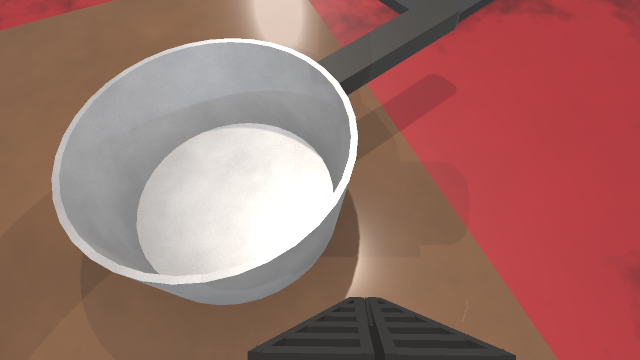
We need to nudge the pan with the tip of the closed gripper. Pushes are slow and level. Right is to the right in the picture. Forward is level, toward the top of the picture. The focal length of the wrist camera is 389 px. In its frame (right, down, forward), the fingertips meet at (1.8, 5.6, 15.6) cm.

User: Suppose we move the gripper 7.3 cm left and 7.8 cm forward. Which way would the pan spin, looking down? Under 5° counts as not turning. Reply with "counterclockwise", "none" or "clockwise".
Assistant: clockwise

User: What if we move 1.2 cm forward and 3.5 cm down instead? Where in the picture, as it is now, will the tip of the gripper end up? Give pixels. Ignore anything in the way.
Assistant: (359, 309)

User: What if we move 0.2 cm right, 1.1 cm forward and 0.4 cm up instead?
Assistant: (367, 287)

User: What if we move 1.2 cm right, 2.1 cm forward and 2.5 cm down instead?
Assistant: (383, 284)
